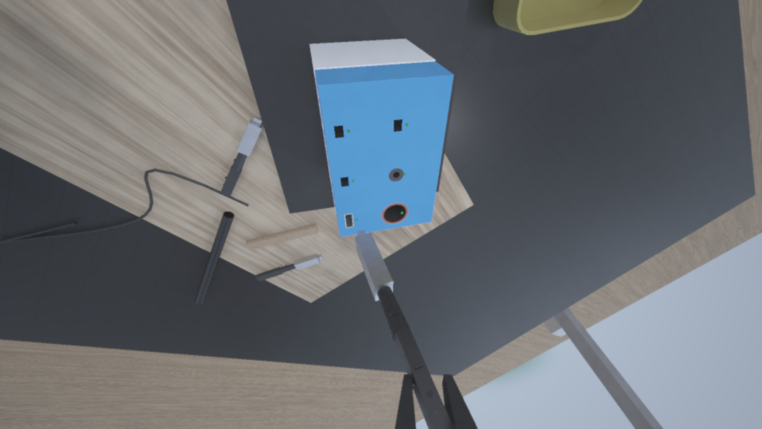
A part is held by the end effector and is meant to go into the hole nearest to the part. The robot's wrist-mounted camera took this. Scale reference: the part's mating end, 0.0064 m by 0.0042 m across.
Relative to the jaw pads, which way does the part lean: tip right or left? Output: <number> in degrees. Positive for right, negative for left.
-20
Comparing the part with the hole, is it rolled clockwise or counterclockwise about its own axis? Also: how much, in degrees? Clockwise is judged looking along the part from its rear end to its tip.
Can't tell exactly from this view: somewhere between 5° clockwise and 24° counterclockwise. I'd look again from closer, or from another side.
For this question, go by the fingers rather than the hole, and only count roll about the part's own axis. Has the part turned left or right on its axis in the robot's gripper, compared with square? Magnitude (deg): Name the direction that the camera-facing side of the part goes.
Can't tell exactly from this view: somewhere between 4° left and 24° right. I'd look again from closer, or from another side.
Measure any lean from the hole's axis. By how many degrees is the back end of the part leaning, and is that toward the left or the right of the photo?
7°, toward the right.
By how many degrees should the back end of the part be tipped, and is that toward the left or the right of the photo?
7°, toward the left.
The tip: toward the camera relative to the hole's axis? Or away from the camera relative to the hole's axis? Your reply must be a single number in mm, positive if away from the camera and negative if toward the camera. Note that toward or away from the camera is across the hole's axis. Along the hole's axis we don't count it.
-2
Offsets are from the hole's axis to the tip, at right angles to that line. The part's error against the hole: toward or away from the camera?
Toward
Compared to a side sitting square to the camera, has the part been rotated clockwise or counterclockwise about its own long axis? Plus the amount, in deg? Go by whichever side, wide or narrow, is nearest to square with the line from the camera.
Unclear from this view: somewhere between 20° clockwise and 9° counterclockwise. A closer look or another angle would help.
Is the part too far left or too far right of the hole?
right
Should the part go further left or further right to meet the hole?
left
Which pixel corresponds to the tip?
(360, 234)
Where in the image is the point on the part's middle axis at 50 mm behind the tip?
(396, 322)
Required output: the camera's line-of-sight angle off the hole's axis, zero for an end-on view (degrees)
35°
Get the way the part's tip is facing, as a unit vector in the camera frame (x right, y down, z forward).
[-0.33, -0.62, 0.72]
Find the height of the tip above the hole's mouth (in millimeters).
51 mm
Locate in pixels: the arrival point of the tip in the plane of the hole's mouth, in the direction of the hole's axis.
(347, 178)
